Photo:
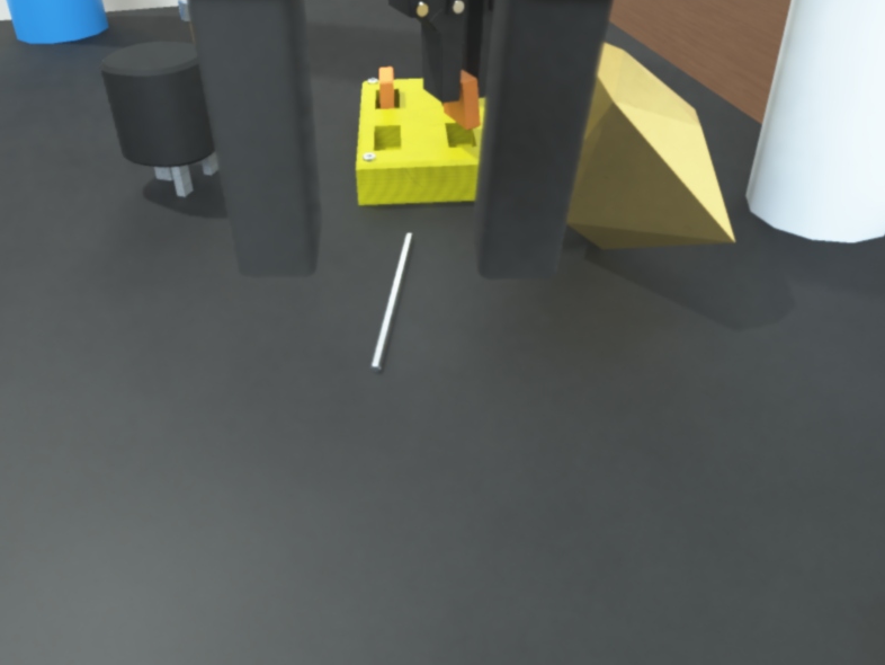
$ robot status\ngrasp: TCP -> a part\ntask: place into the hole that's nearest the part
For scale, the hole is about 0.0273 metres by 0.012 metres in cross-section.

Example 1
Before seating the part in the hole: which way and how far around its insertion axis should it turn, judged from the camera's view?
clockwise 22°

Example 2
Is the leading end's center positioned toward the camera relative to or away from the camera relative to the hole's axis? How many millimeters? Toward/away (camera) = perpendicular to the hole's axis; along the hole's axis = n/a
0 mm

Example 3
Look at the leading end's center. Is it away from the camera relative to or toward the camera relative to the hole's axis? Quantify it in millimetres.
0 mm

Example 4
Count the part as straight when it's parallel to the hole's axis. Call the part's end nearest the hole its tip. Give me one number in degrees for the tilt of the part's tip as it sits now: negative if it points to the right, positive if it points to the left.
-5°

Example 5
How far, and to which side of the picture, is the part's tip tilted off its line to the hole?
5° to the right

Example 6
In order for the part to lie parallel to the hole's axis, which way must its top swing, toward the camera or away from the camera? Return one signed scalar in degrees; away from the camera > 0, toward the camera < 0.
2

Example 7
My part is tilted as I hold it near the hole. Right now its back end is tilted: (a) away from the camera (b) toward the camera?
b

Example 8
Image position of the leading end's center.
(462, 120)

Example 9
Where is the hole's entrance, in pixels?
(460, 134)

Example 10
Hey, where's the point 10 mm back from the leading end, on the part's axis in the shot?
(459, 98)

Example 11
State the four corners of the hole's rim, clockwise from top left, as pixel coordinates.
(444, 123), (471, 121), (477, 146), (448, 147)

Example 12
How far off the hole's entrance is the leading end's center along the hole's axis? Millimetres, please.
7 mm

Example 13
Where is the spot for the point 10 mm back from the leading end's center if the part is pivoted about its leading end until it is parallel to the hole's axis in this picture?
(462, 98)

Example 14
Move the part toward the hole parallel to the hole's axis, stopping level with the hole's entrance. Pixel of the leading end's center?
(461, 134)
